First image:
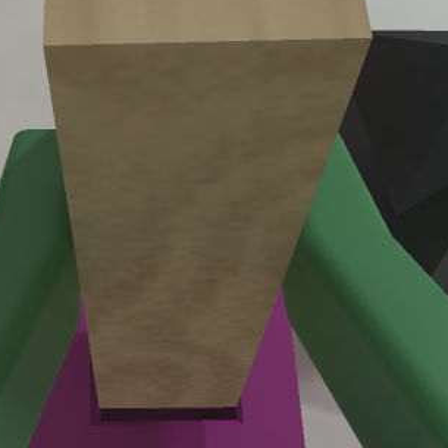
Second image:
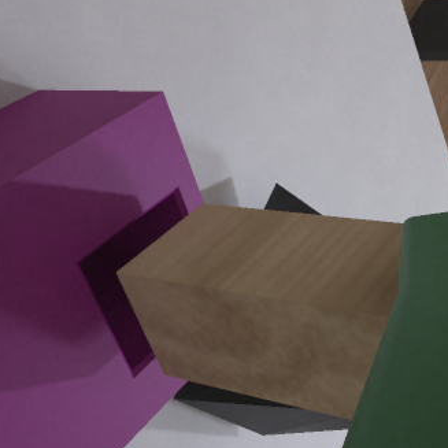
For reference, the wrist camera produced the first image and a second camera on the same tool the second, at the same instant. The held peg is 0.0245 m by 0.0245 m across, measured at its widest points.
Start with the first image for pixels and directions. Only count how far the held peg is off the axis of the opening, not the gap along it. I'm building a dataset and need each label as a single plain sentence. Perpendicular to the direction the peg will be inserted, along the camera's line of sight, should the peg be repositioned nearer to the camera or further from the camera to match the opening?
It should be repositioned further from the camera.
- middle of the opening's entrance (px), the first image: [163, 349]
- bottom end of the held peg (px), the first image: [164, 340]
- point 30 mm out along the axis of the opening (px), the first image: [167, 295]
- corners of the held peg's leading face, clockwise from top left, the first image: [99, 278], [226, 276], [236, 407], [99, 408]
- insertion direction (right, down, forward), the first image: [0.04, 0.53, 0.85]
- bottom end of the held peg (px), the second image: [183, 287]
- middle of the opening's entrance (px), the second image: [156, 280]
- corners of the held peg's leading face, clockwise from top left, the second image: [116, 272], [202, 203], [238, 300], [164, 374]
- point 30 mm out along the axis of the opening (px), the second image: [275, 300]
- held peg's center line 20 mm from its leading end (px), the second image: [264, 301]
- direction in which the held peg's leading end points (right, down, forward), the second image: [-0.89, -0.11, 0.45]
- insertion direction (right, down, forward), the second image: [-0.89, -0.11, 0.44]
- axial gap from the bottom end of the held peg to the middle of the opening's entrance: 8 mm
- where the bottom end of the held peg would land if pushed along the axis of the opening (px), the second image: [154, 282]
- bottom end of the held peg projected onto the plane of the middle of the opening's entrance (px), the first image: [163, 352]
